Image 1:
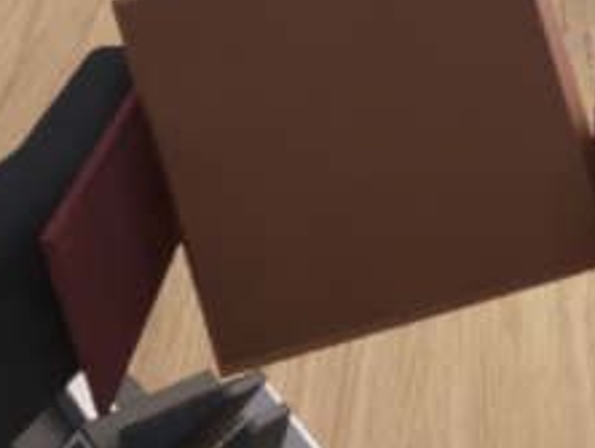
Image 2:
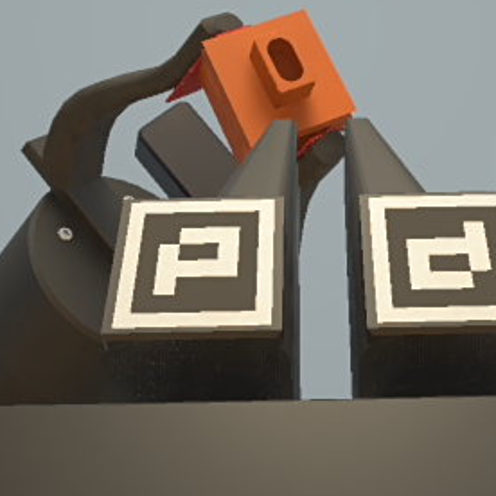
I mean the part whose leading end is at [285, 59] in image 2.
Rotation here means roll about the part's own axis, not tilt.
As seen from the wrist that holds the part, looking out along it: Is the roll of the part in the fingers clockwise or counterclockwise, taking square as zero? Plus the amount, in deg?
16 deg counterclockwise

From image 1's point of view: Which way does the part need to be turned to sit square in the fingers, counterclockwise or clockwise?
Clockwise
